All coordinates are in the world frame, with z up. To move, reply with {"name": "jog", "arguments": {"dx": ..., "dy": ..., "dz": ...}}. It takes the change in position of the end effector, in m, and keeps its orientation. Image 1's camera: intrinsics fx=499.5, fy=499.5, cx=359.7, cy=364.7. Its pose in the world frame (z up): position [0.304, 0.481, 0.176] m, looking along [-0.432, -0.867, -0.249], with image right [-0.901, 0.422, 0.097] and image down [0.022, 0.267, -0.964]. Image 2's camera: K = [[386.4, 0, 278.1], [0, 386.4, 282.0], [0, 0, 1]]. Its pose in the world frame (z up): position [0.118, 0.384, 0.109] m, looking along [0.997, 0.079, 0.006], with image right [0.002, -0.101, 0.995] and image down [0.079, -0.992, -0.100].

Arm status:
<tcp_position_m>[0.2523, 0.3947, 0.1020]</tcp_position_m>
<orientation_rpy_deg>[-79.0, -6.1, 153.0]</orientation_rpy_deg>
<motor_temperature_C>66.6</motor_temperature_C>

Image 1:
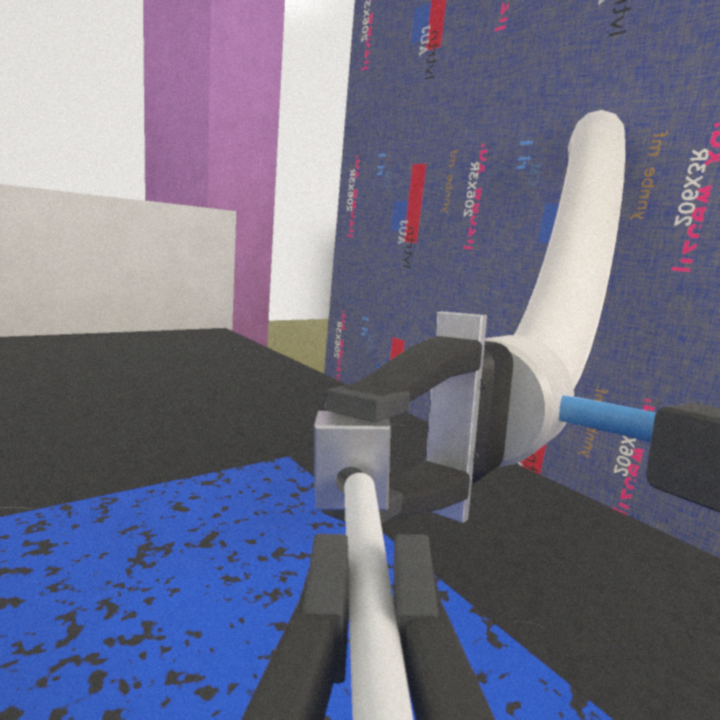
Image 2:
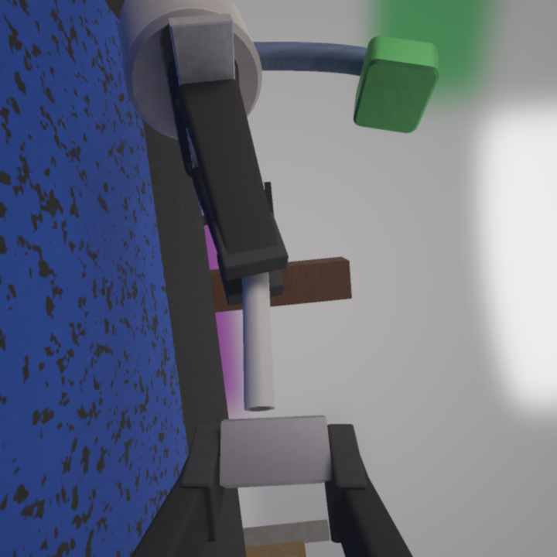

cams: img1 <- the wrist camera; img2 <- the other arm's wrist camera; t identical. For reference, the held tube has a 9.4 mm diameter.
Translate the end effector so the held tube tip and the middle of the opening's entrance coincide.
{"name": "jog", "arguments": {"dx": 0.0007, "dy": -0.0050, "dz": -0.0004}}
